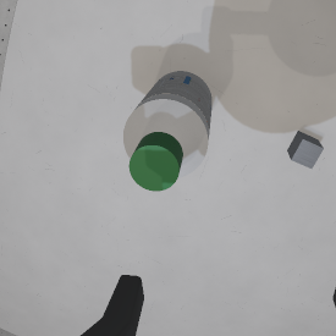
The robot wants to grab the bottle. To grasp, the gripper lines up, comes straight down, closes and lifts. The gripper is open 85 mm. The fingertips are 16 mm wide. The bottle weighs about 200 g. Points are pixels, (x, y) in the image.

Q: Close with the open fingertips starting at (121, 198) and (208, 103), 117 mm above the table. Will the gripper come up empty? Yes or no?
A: No
